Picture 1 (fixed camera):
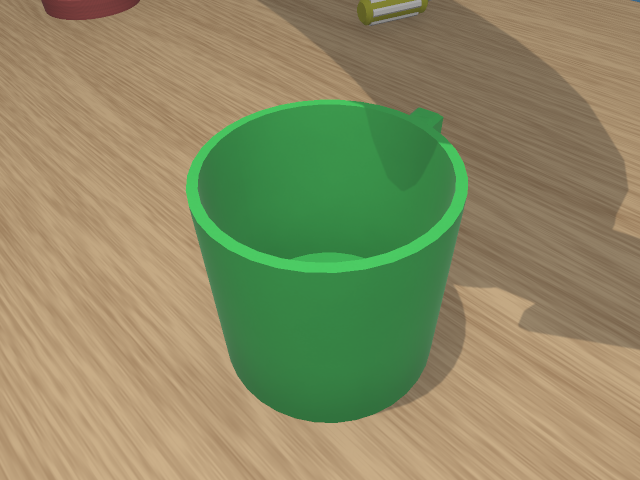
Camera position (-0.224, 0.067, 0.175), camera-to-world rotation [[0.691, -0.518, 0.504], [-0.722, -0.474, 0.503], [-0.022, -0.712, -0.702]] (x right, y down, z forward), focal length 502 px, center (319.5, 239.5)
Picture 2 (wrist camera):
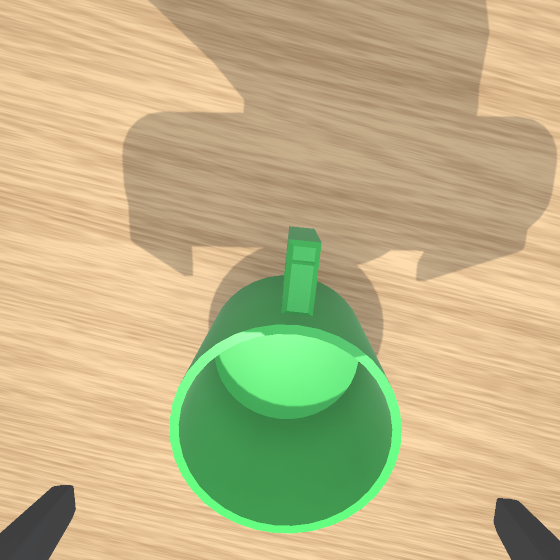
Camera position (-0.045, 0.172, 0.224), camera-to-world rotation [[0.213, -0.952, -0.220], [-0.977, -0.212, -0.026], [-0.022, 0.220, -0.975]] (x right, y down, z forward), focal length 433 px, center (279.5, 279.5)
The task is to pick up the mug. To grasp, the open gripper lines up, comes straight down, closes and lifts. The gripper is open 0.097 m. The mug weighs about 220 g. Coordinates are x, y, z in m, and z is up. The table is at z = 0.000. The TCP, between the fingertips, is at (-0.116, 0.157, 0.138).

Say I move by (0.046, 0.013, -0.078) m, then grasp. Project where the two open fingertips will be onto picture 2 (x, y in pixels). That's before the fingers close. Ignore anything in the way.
(153, 247) and (407, 252)

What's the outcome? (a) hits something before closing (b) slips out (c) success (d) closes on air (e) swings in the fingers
c

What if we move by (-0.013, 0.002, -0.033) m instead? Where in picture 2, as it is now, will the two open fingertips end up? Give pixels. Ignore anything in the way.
(115, 458) and (426, 467)

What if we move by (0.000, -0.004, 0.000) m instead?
(93, 501) and (513, 514)

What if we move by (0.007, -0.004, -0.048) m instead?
(157, 380) and (446, 387)

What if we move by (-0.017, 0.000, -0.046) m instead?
(133, 445) and (416, 453)
